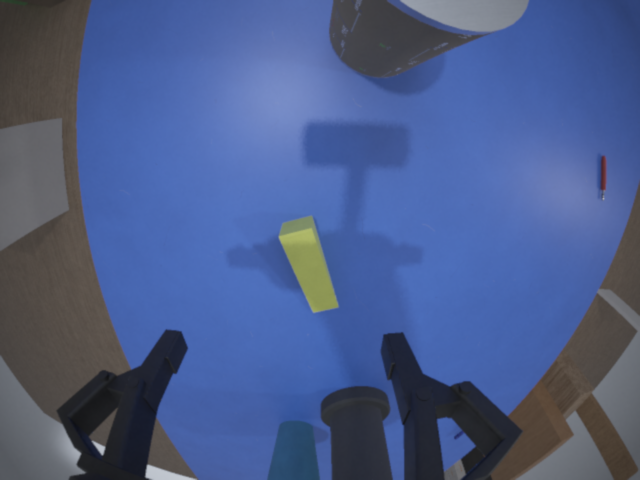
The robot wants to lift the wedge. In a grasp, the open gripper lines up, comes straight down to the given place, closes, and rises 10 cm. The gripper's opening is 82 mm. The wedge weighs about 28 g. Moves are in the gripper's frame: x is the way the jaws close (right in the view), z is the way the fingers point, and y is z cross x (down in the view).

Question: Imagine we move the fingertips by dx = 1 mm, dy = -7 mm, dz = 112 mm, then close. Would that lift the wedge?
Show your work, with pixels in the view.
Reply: Open fingertips: (242, 225) and (352, 223)
Their height above the table: 11 mm
Way in: clear.
The fingers overlap it by 15 mm from their tips.
Width at the pads: 24 mm
Once gripped, the pads press on it about 5° from head-on.
Weight: about 28 g
Center of mass: (308, 260), 31 mm horizontally from the middle of where it's gripped
The pads can hold that.
Answer: Yes.
